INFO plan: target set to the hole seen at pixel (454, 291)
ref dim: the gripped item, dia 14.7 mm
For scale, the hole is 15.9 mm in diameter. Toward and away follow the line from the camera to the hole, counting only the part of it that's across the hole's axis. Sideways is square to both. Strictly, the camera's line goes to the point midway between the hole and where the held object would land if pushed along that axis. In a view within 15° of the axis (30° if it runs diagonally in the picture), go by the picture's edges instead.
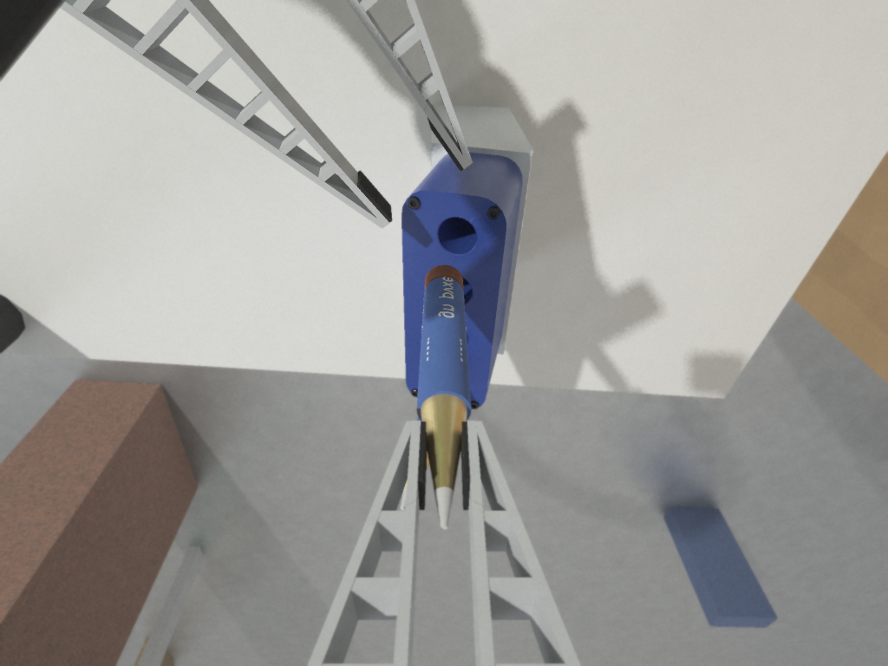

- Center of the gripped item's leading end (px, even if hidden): (444, 280)
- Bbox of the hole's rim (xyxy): [436, 275, 472, 306]
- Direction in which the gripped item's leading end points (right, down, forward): [0.00, -0.60, 0.80]
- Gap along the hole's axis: 15 mm
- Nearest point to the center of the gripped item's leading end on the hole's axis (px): (445, 310)
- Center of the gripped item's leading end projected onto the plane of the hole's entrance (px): (452, 262)

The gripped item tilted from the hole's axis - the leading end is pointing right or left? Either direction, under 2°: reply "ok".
Left

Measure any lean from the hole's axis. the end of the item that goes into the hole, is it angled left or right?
left

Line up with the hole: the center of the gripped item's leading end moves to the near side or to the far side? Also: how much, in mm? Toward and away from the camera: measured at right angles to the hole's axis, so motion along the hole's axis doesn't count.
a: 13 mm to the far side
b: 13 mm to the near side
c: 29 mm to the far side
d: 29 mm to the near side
a

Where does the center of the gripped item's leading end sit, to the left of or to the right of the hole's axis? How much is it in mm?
Left, 6 mm

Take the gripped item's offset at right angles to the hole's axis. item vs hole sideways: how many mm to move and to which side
6 mm, right

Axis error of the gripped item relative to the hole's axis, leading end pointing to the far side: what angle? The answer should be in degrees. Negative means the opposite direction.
5

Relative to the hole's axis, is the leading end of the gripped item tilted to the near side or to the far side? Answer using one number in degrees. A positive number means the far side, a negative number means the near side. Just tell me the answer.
5
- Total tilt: 14°
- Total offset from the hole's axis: 14 mm
